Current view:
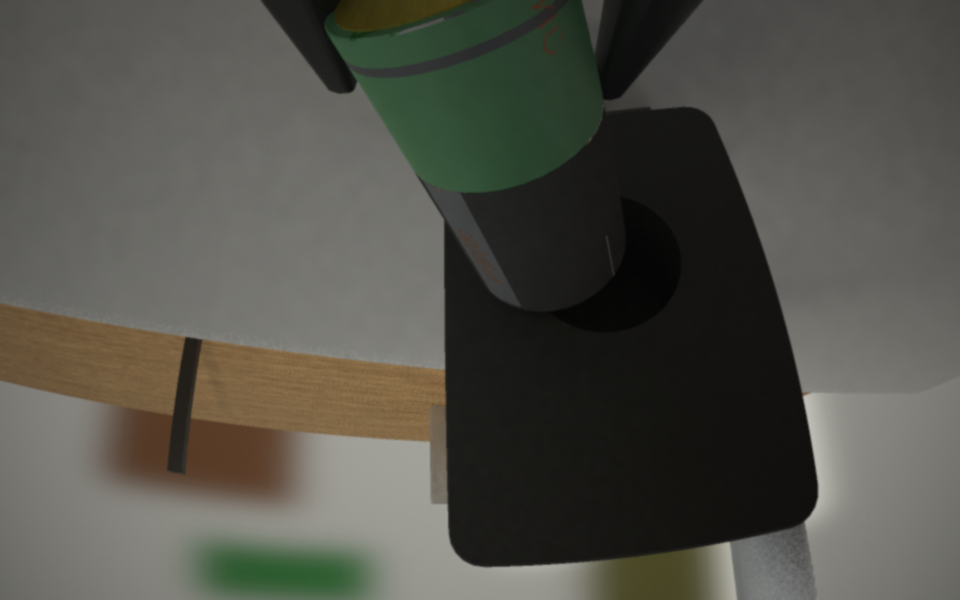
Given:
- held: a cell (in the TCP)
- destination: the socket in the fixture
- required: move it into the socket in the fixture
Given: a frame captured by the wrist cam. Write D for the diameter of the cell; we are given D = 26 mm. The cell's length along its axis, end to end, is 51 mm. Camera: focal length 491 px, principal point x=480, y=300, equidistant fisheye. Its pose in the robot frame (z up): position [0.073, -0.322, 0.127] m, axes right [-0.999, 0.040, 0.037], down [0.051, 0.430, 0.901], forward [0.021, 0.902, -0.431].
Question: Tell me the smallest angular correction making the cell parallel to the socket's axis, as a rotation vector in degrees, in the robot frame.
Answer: [-5, -1, -6]

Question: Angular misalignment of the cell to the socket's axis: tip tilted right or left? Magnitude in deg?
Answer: right, 6°

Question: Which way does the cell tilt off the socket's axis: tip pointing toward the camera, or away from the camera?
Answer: toward

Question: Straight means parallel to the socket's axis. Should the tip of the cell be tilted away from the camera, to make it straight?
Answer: Yes

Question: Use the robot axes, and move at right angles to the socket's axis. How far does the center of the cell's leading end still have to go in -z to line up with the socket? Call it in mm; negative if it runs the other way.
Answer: -2.6

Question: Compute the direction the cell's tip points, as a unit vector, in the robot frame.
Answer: [-0.28, 0.96, 0.09]

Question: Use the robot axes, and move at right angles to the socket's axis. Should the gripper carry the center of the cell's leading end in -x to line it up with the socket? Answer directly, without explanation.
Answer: yes

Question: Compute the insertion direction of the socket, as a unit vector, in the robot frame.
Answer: [-0.18, 0.98, 0.00]

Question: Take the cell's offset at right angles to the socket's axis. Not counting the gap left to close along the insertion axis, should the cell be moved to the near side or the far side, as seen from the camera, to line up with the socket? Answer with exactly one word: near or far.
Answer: near

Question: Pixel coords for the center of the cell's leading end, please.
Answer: x=549, y=244

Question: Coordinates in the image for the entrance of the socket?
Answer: x=603, y=258

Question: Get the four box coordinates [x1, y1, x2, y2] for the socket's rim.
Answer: [526, 195, 681, 332]

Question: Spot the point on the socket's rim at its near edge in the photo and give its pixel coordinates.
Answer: x=612, y=332

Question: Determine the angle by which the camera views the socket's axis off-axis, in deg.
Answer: 29°

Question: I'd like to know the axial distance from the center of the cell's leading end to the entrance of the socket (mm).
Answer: 2.7 mm

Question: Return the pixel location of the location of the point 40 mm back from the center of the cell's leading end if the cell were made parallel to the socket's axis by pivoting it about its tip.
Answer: x=507, y=51

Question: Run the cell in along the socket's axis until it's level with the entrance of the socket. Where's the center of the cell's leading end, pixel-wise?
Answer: x=550, y=252
